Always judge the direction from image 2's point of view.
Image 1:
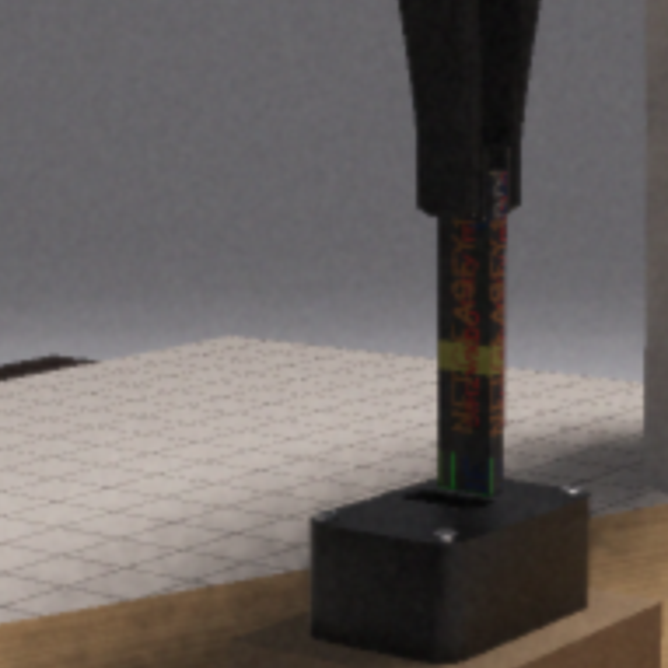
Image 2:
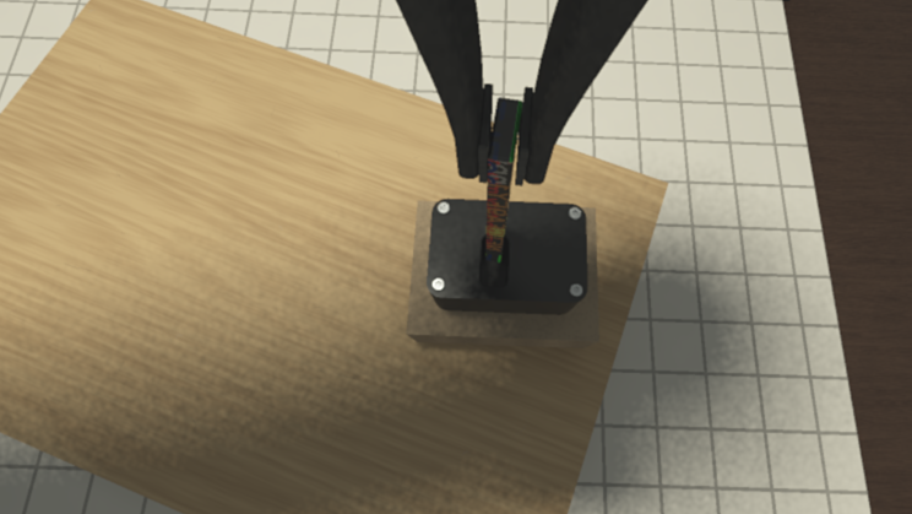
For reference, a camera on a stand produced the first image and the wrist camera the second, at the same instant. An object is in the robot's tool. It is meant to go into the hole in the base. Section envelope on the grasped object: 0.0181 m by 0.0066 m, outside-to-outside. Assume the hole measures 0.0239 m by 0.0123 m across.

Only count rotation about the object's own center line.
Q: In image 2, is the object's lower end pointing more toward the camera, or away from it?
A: away
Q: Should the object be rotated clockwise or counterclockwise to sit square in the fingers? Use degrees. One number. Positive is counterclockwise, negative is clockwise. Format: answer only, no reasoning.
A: 3.8
